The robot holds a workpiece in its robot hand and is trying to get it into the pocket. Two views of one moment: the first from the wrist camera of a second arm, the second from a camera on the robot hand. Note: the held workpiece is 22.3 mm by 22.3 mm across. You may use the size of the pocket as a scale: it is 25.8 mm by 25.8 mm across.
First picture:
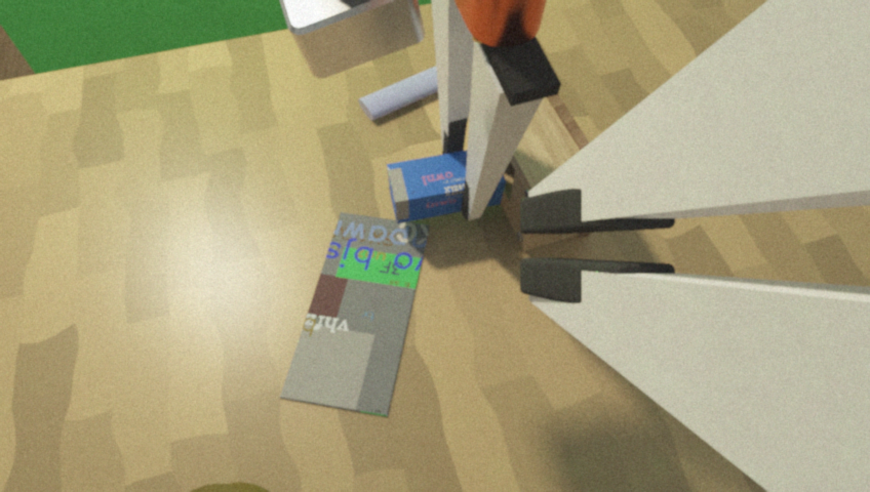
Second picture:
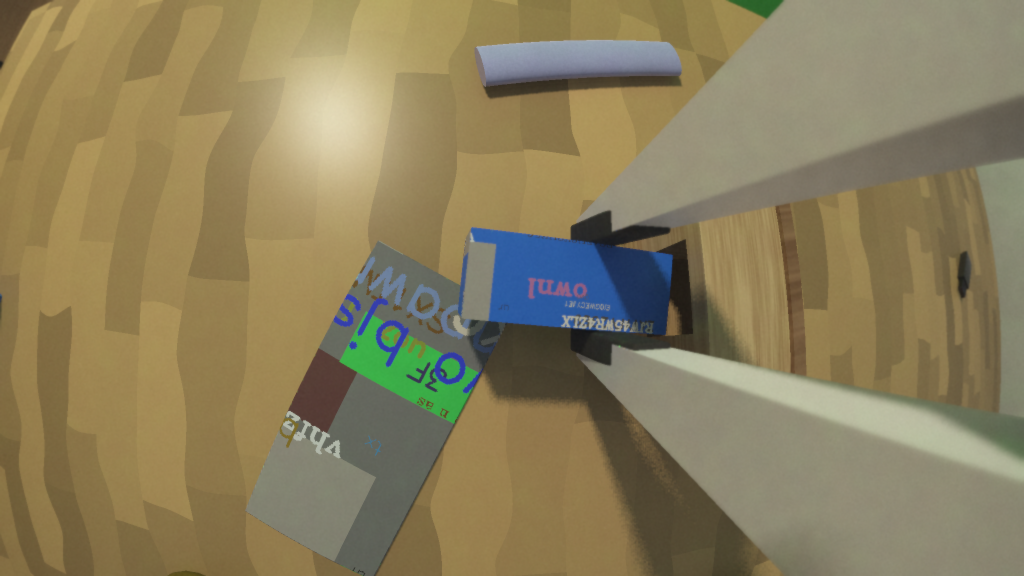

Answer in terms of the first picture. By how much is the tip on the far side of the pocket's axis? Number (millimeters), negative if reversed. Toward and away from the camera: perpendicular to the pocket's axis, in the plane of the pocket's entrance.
3
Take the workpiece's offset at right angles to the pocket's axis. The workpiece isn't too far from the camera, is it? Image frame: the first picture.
Yes, it is.
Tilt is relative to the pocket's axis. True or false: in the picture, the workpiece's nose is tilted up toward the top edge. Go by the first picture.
False
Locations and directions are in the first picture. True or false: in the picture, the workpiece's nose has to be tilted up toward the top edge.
True
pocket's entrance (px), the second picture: (665, 291)
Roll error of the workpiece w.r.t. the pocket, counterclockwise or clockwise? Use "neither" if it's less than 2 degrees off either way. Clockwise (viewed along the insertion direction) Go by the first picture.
clockwise
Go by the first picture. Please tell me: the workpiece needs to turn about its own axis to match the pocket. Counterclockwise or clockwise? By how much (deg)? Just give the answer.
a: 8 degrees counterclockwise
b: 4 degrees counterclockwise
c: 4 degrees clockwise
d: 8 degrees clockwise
a
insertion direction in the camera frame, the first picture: [0.95, -0.27, 0.17]
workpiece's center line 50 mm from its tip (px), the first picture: (403, 192)
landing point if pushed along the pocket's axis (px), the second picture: (658, 294)
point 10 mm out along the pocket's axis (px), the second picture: (636, 292)
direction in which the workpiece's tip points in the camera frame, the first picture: [0.97, -0.19, 0.12]
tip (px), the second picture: (651, 294)
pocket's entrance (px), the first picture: (502, 168)
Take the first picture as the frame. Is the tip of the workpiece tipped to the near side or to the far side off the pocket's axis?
near side
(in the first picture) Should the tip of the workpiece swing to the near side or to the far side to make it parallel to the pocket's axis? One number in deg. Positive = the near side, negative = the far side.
-4
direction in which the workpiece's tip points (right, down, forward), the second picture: [0.98, 0.10, 0.17]
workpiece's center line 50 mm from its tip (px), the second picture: (485, 276)
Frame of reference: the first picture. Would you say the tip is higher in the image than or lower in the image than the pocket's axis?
lower
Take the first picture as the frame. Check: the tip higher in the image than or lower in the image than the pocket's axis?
lower
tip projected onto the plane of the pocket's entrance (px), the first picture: (501, 173)
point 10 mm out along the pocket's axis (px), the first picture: (484, 173)
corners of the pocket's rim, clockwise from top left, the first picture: (495, 133), (515, 169), (509, 202), (491, 166)
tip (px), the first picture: (497, 175)
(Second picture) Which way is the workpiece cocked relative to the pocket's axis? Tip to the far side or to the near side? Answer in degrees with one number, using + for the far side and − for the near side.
-1
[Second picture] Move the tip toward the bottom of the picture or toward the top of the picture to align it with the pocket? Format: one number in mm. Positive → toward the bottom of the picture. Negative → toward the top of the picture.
-1
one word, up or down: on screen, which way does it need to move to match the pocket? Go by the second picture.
up
